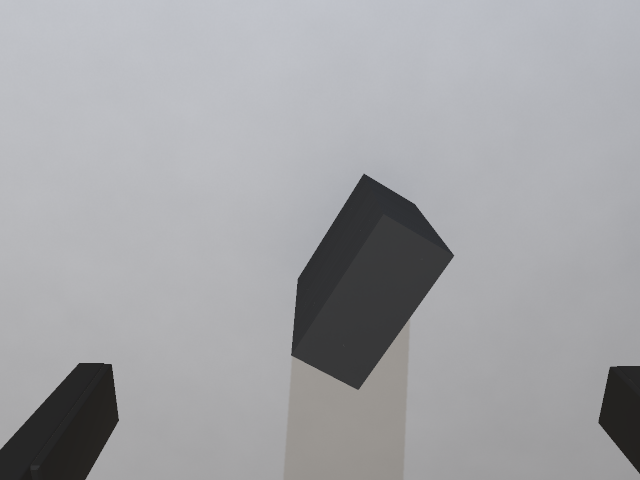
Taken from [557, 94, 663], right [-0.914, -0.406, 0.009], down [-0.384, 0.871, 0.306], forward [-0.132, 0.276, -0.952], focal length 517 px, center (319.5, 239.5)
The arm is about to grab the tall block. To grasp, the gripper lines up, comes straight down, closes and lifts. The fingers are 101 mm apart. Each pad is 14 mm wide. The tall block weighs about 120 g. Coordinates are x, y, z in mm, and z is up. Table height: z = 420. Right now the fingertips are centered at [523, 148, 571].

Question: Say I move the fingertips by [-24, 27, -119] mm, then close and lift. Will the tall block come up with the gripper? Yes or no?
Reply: Yes

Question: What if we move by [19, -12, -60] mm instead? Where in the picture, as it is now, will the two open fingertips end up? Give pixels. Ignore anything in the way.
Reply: [139, 224] and [469, 227]

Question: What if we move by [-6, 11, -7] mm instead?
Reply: [138, 422] and [582, 424]

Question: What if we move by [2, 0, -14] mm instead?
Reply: [129, 352] and [562, 355]
